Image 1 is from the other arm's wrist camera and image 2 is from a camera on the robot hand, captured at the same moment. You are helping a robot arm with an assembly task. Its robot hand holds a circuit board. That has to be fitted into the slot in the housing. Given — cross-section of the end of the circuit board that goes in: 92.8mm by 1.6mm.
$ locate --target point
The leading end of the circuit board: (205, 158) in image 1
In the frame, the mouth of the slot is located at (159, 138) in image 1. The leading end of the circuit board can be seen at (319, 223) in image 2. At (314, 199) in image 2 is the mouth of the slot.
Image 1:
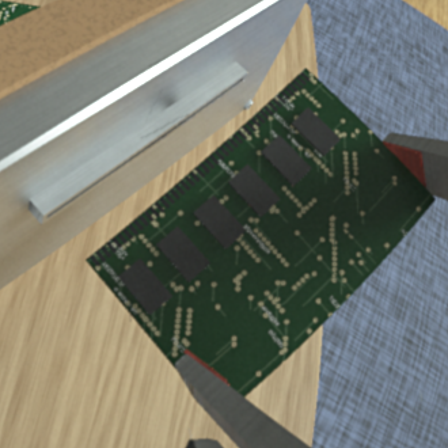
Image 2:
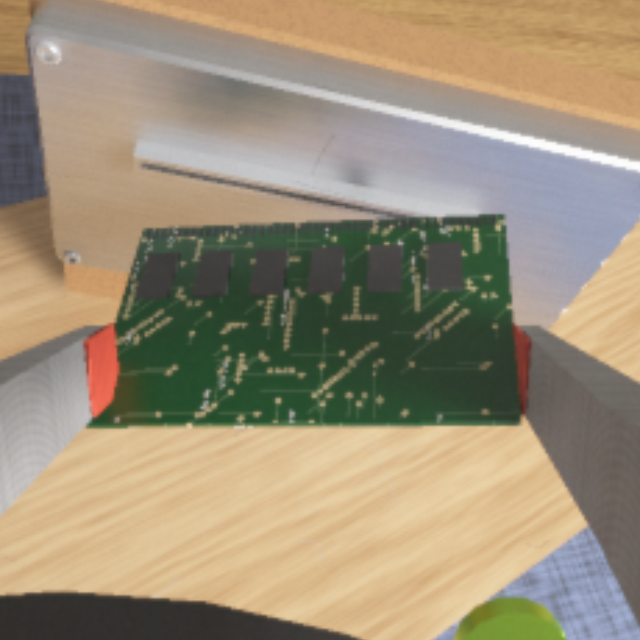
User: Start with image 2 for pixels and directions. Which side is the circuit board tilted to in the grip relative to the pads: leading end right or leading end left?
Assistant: right
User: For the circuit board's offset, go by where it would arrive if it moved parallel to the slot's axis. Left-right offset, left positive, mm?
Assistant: -2 mm
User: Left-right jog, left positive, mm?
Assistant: 2 mm
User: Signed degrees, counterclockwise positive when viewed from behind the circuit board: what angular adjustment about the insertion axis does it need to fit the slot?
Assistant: -21
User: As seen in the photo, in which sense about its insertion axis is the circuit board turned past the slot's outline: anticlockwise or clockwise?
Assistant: anticlockwise
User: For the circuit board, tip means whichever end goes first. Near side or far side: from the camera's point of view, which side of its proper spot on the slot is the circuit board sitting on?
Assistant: Near side
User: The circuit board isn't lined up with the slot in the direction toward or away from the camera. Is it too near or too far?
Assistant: Too near
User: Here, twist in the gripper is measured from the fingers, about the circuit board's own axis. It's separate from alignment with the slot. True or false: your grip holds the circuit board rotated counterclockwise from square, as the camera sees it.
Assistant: True
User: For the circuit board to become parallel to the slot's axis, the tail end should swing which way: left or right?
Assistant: right
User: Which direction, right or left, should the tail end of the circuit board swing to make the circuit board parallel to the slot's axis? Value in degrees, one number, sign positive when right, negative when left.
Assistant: 2
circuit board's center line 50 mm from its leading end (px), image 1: (320, 284)
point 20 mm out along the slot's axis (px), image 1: (205, 182)
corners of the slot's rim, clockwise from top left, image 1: (53, 211), (240, 79), (238, 83), (52, 214)
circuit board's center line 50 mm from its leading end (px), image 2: (299, 390)
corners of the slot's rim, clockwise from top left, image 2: (148, 163), (467, 227), (464, 231), (148, 169)
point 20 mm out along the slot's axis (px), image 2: (310, 254)
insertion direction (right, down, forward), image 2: [0.01, -0.84, 0.55]
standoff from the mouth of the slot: 16 mm
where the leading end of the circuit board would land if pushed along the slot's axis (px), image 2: (321, 179)
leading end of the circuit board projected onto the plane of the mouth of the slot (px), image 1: (167, 122)
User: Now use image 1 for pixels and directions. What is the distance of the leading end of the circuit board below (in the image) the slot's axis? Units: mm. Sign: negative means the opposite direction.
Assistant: -5
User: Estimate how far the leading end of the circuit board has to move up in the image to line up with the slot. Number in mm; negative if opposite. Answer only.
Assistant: -5
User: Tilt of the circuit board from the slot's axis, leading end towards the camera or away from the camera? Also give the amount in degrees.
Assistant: away, 2 deg
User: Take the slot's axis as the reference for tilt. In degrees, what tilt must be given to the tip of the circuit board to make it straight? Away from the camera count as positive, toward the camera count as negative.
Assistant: -2°
